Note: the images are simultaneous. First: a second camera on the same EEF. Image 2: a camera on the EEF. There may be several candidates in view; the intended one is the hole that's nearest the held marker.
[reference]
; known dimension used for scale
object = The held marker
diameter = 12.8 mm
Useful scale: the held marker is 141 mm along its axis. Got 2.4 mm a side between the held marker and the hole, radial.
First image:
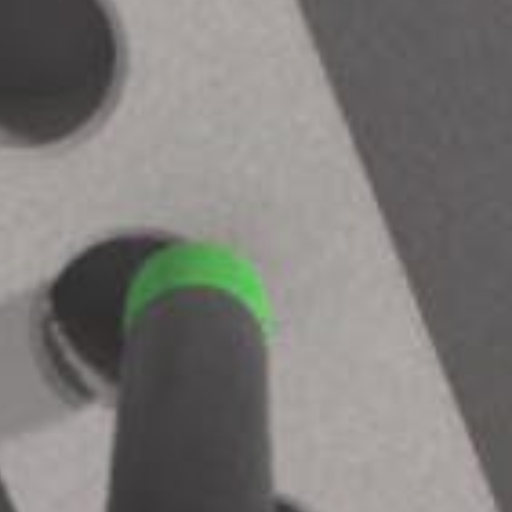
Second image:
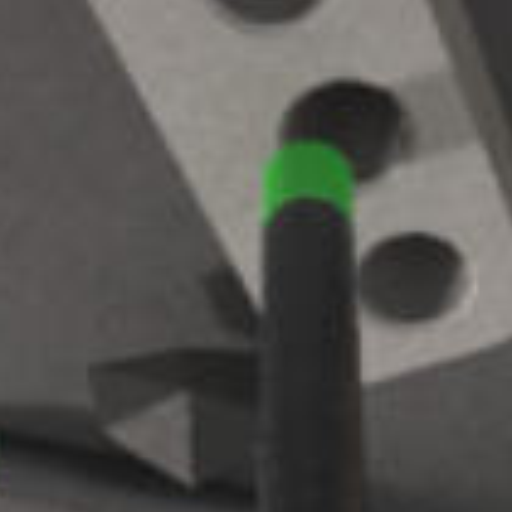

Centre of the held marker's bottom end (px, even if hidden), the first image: [196, 305]
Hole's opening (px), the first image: [135, 329]
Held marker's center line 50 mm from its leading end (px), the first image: [190, 495]
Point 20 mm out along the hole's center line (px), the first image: [132, 395]
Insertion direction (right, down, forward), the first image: [0.00, -0.36, 0.93]
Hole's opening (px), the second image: [347, 139]
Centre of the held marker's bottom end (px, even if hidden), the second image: [307, 176]
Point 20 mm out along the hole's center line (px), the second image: [348, 223]
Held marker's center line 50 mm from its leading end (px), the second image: [311, 407]
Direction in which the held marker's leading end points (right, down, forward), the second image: [-0.02, -0.76, 0.65]
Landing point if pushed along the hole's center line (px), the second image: [307, 160]
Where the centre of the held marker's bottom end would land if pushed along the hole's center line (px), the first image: [196, 292]
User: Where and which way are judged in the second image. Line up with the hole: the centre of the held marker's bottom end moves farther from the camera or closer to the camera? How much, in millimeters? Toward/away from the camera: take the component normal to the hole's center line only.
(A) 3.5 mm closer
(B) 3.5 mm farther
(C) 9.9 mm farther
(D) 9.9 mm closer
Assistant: A
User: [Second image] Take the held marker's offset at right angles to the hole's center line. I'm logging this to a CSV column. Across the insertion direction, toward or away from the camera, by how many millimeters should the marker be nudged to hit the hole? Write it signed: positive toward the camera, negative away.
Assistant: 3.5
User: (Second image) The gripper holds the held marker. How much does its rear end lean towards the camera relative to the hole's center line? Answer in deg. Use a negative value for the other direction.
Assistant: +0.5
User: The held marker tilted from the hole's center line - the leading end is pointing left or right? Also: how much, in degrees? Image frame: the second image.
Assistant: Left, 1.0°
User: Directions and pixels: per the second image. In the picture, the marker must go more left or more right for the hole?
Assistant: More right
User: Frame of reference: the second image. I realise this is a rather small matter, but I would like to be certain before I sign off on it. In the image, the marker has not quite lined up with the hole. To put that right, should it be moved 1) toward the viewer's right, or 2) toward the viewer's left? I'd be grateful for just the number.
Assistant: 1
